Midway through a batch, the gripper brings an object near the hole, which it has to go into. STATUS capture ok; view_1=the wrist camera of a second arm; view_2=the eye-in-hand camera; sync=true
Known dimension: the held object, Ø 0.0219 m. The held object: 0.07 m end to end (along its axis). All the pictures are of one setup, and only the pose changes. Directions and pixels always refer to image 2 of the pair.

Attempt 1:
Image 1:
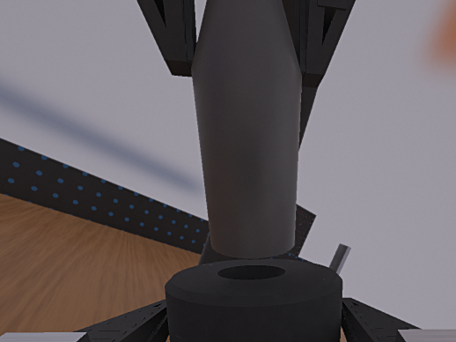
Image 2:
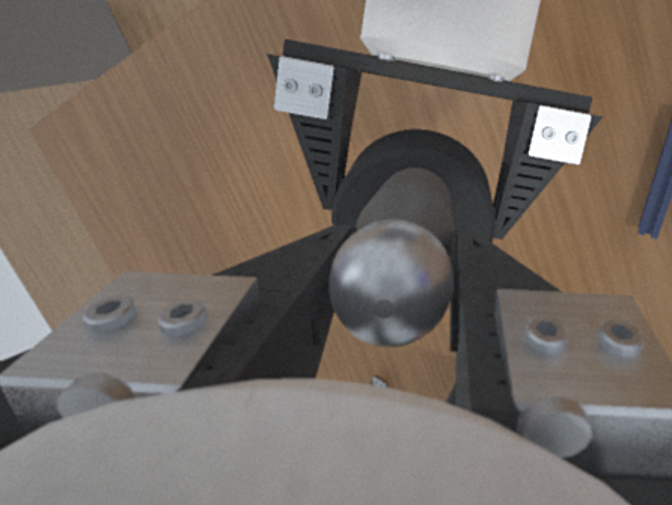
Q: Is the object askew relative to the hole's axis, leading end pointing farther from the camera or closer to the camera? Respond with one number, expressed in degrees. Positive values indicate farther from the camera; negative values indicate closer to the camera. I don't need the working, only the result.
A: +15

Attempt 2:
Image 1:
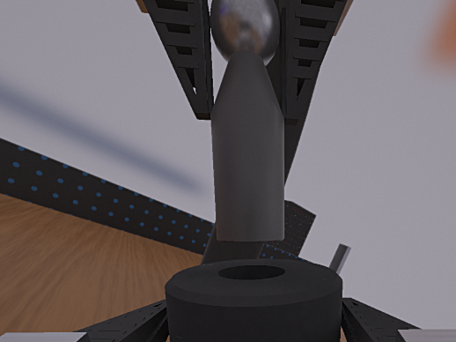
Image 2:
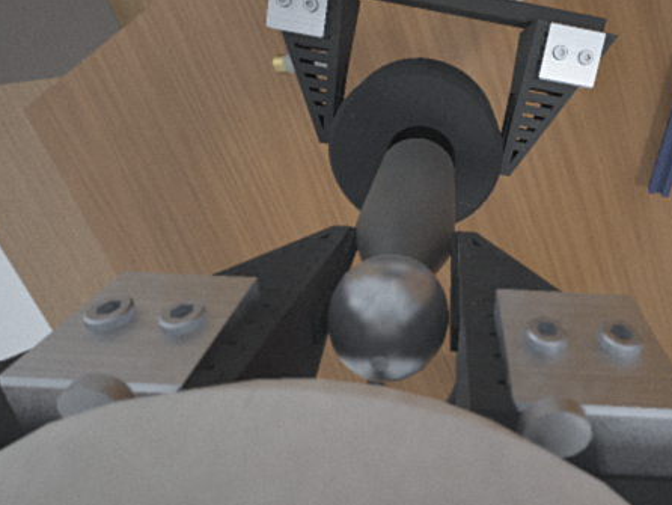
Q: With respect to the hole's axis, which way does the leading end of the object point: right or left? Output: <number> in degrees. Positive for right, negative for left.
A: 0
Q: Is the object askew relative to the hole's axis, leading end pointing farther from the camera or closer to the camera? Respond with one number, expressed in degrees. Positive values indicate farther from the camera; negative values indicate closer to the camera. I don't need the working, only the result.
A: 0

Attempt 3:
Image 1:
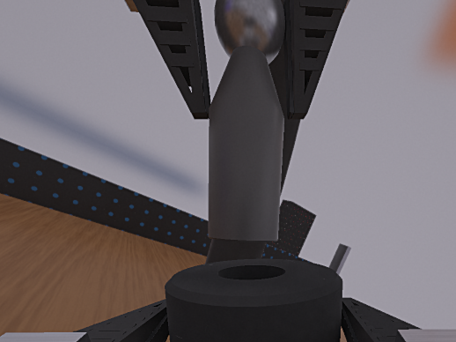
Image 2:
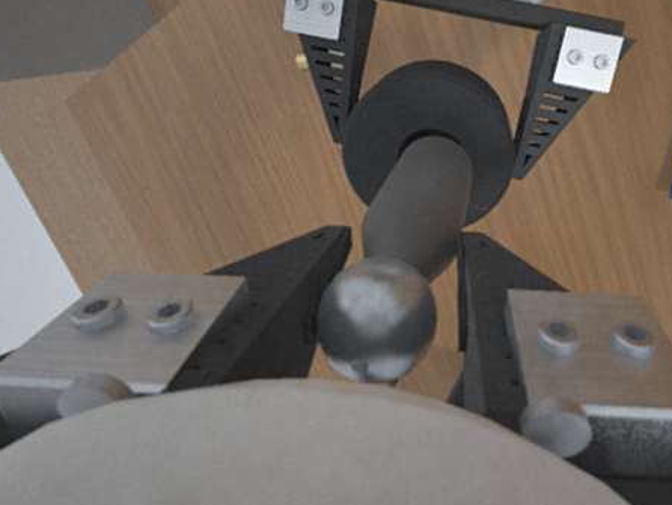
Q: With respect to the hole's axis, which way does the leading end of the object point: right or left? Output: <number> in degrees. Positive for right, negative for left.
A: +3
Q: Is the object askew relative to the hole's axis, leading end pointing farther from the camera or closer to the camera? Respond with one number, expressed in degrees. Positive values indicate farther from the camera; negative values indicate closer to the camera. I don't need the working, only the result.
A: -2

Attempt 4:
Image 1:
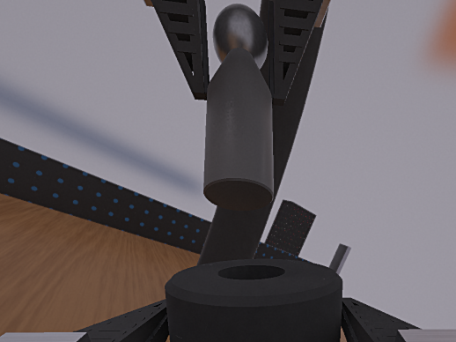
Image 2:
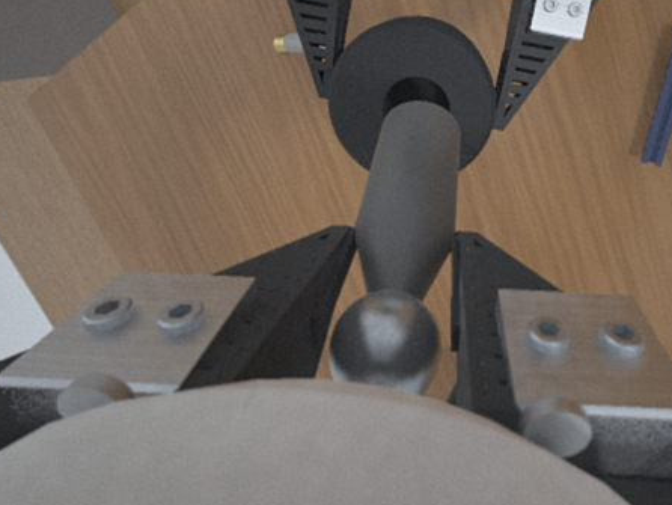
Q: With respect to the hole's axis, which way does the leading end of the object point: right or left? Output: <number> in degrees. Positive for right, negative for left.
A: +3
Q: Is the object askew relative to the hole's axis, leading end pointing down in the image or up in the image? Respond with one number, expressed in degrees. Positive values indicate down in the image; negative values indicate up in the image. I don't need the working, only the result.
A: -21

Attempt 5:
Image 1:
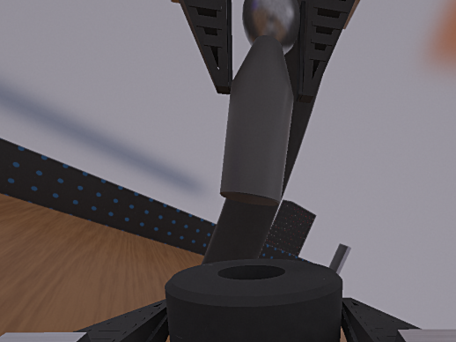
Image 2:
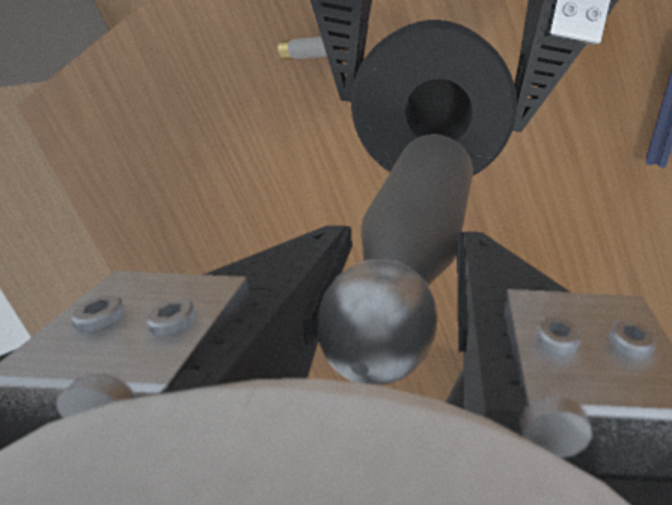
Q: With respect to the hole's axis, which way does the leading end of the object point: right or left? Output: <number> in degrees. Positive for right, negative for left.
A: +8
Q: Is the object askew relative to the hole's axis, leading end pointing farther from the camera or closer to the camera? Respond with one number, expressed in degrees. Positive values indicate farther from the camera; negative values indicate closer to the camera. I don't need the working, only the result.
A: -4
